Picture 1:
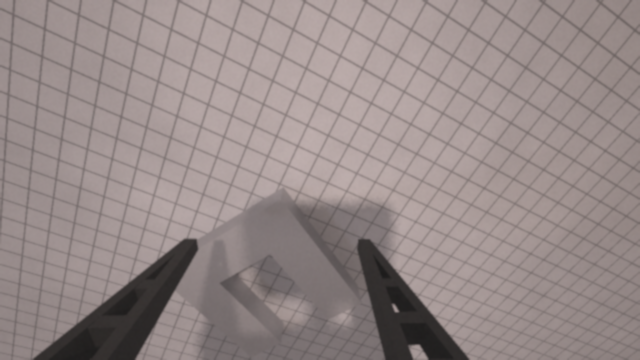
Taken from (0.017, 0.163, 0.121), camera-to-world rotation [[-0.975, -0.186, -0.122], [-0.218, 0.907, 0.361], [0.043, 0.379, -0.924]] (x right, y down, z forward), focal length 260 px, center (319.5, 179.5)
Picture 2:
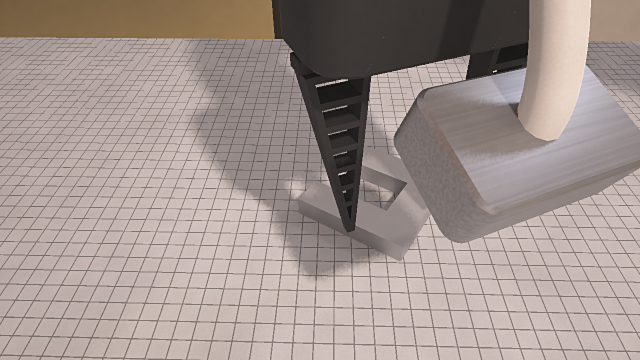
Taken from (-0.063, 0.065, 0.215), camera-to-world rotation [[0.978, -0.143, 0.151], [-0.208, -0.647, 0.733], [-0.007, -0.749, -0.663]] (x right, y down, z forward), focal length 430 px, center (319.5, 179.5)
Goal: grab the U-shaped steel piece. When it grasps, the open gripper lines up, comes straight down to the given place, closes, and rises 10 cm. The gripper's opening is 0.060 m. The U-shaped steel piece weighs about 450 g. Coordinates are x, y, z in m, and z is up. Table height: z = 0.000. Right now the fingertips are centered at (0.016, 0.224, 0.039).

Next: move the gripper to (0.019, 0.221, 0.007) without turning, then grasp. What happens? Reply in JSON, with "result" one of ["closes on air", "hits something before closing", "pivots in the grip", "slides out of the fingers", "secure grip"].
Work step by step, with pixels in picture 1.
Open fingertips: (216, 198) and (341, 200)
Their height above the table: 0.007 m
Way in: clear.
The fingers overlap it by 0.006 m from their tips.
They meet a corner or a slope.
That's too steep for friction to hold.
Answer: {"result": "slides out of the fingers"}

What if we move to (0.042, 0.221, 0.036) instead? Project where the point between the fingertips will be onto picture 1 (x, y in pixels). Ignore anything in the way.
(212, 221)

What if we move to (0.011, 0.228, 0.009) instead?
(294, 216)

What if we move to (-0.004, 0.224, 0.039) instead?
(330, 252)
